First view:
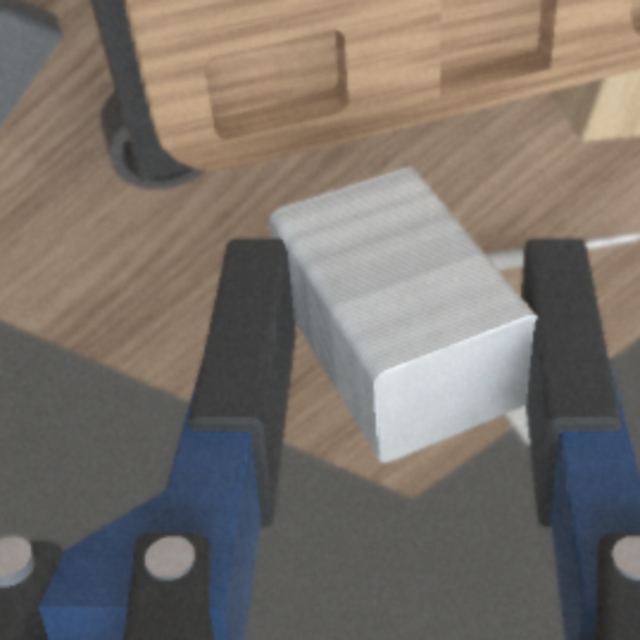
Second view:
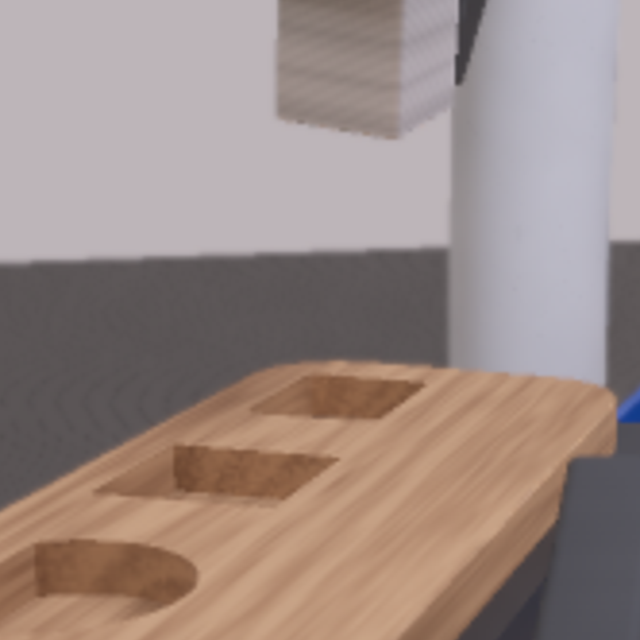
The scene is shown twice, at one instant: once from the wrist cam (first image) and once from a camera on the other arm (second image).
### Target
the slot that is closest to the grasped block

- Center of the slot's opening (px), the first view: (279, 85)
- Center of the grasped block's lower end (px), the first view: (346, 232)
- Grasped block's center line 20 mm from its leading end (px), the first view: (412, 325)
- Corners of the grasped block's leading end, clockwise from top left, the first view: (267, 210), (415, 163), (416, 252), (278, 300)
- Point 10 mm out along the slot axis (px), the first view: (296, 124)
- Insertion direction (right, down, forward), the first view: [-0.34, -0.68, 0.65]
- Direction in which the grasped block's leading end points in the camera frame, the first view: [-0.45, -0.57, 0.68]
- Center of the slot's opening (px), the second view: (340, 397)
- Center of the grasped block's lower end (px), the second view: (366, 112)
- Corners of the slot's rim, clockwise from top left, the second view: (242, 412), (309, 373), (431, 382), (375, 422)
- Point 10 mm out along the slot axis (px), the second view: (339, 323)
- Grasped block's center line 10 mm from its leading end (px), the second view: (370, 34)
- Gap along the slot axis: 38 mm
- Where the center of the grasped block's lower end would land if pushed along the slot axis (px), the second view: (369, 398)
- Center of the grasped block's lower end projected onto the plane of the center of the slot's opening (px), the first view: (274, 67)
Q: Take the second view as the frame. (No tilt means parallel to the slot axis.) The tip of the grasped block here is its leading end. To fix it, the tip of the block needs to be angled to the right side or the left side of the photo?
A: It needs to be angled to the right side.
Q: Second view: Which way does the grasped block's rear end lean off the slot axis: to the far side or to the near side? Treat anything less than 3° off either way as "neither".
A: Near side
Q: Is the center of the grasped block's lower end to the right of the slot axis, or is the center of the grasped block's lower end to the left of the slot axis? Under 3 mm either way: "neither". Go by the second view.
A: Right
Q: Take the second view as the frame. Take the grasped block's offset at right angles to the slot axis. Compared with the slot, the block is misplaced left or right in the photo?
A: Right
